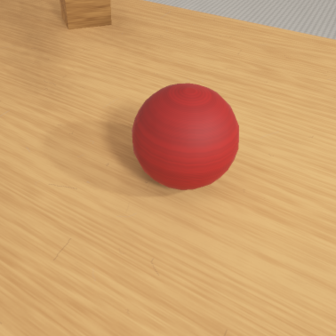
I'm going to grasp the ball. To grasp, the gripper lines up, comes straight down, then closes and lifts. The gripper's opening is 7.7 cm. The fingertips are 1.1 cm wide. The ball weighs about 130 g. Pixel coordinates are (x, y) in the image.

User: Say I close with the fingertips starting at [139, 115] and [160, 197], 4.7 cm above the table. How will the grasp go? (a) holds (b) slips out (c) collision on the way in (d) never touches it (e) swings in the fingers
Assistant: c
